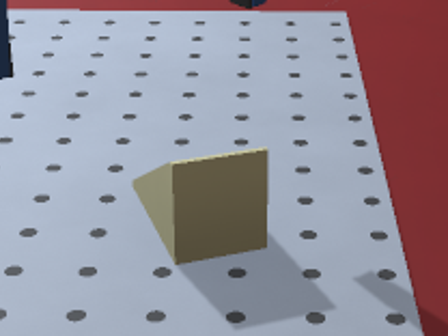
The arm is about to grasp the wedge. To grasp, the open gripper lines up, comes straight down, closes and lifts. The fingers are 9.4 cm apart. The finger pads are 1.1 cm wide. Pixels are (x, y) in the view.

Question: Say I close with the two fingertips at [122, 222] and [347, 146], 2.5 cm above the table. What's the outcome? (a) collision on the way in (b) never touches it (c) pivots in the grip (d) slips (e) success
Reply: e
